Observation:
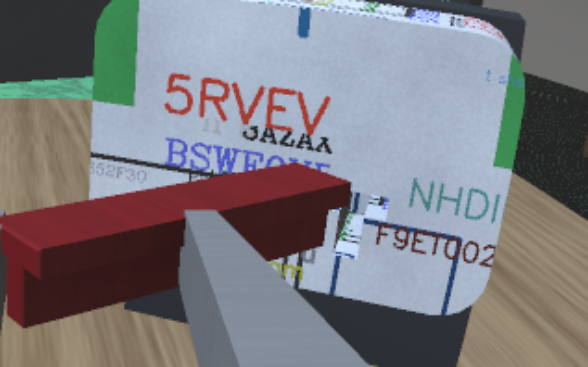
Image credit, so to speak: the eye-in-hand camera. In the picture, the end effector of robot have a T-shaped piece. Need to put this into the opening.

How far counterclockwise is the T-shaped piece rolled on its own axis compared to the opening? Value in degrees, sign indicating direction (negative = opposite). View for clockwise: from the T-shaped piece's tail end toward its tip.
1
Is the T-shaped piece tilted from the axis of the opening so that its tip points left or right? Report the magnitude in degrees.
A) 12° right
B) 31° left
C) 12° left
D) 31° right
D
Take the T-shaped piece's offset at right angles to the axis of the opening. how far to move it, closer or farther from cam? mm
farther, 5.4 mm
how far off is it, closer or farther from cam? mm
closer, 5.4 mm
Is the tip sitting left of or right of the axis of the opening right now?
Left
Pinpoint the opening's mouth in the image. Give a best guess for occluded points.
(350, 224)
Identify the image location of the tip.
(319, 207)
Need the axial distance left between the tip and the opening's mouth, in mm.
12.1 mm
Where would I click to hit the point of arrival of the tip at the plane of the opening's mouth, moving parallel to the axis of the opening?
(328, 188)
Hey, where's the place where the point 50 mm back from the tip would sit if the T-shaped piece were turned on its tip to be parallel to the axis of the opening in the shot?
(262, 317)
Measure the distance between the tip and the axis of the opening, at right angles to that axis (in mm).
9.0 mm
